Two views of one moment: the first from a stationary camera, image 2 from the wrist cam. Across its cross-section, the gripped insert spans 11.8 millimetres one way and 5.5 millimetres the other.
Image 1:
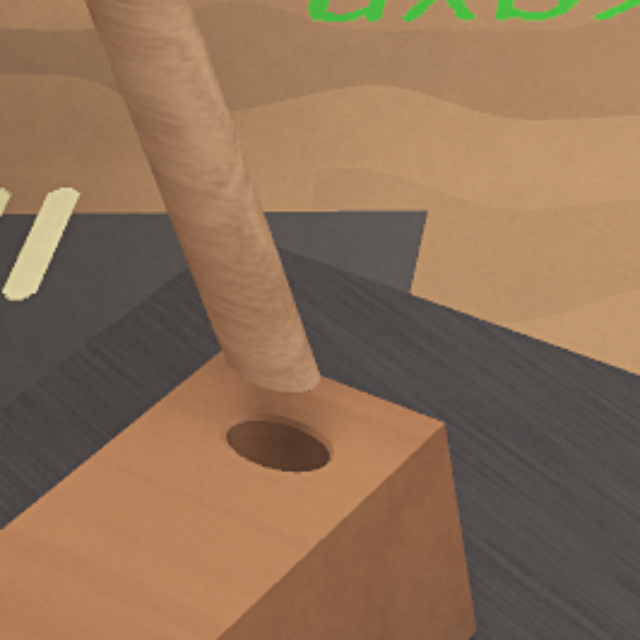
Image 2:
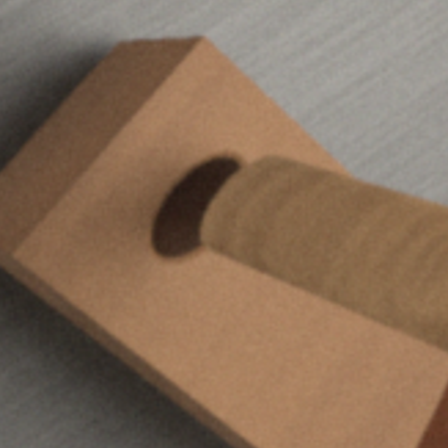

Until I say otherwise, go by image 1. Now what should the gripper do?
Swing the gripped insert's tail end 6° right and 6° farther from the camera, pivoting on its tip. Move the gripped insert 0.001 m left and 0.001 m farther from the camera. Then push it straight in.
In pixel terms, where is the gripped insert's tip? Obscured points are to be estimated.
[272, 368]
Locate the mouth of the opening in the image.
[276, 442]
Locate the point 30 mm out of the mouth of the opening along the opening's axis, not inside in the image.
[222, 203]
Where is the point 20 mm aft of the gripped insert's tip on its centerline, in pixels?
[217, 219]
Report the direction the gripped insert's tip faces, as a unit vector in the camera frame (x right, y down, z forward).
[0.07, 0.66, 0.75]
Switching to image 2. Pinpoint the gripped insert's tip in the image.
[243, 201]
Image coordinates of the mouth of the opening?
[199, 207]
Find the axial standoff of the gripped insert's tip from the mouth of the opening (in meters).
0.010
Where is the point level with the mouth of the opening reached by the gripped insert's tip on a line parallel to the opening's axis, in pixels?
[209, 194]
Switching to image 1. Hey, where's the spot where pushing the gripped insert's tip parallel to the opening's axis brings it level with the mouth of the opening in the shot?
[290, 446]
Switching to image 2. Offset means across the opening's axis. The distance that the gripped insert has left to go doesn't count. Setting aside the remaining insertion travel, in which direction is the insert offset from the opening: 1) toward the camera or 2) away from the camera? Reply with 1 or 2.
2
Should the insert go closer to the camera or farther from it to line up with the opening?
Closer
